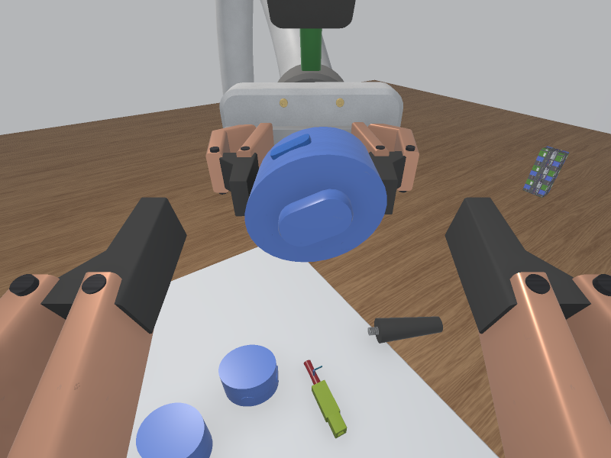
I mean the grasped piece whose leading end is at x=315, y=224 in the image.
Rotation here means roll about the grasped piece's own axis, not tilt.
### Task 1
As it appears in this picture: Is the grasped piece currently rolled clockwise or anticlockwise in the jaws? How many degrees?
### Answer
23.8 degrees anticlockwise
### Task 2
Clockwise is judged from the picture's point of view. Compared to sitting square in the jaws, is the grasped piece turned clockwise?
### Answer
No
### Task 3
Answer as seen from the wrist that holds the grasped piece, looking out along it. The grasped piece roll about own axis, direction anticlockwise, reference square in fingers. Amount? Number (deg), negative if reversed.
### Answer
-23.8
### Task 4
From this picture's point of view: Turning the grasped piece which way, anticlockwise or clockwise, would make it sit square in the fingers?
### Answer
Clockwise
